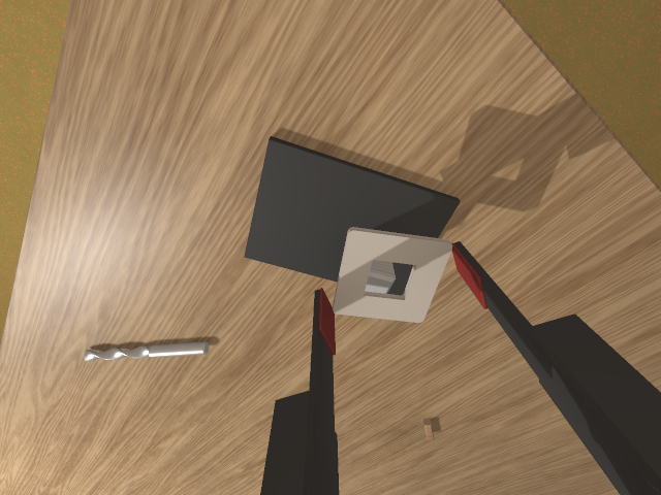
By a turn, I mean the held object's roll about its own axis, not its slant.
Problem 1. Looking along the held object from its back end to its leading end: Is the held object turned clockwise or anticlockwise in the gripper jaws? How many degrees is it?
clockwise, 31°

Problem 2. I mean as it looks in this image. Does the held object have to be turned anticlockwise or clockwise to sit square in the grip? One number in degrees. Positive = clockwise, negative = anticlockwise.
-31

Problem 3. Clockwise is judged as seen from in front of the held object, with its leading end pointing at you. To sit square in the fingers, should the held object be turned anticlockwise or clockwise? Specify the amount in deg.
clockwise, 31°
